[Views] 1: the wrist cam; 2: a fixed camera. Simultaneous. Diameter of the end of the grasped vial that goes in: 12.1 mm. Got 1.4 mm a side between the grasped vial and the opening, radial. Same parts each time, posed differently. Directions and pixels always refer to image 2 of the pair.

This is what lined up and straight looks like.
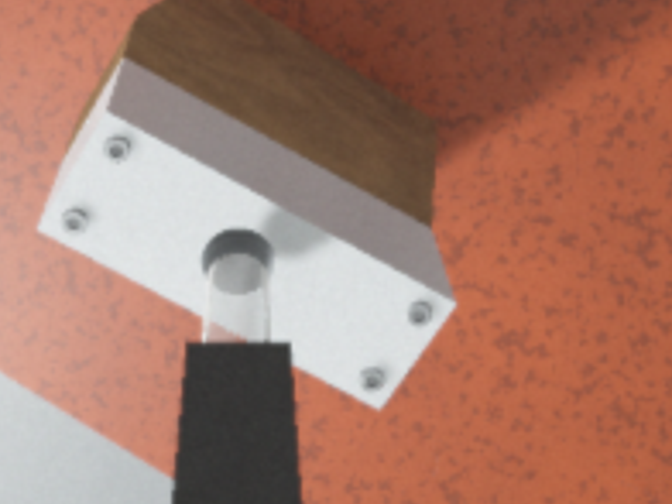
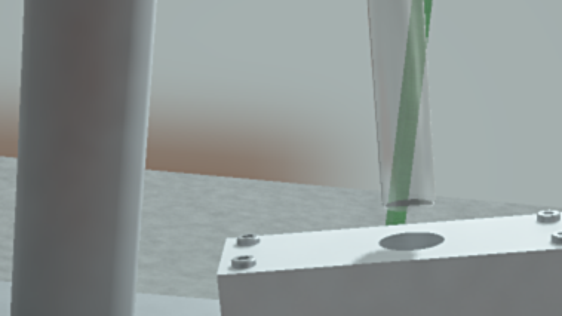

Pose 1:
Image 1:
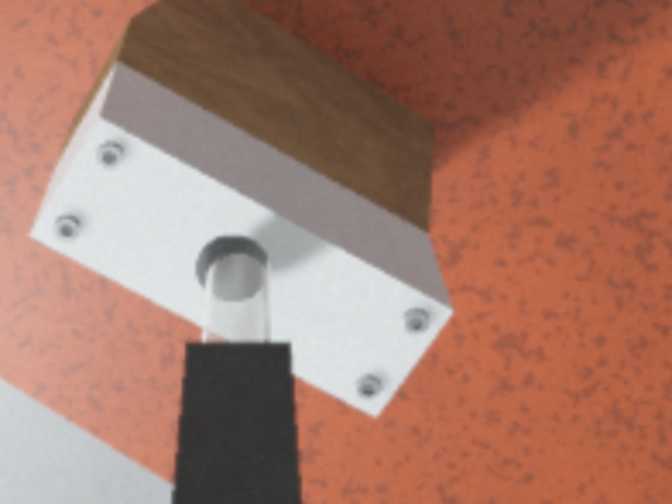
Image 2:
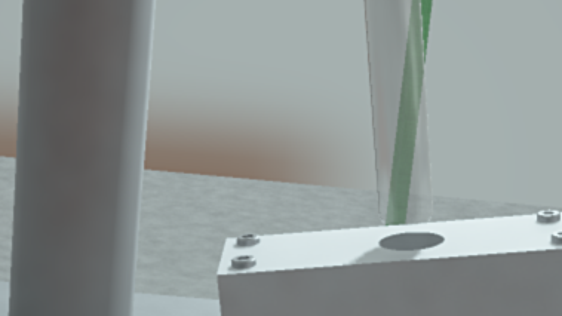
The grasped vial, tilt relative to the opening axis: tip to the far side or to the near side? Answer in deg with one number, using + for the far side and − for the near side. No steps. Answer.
+0.1
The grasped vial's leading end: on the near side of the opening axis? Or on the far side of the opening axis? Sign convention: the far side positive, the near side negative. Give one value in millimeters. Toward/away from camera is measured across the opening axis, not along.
-0.7
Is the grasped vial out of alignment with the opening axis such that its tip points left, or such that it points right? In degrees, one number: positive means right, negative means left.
-0.2
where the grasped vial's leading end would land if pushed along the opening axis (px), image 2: (407, 242)
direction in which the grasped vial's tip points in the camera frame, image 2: [0.08, 0.97, 0.22]
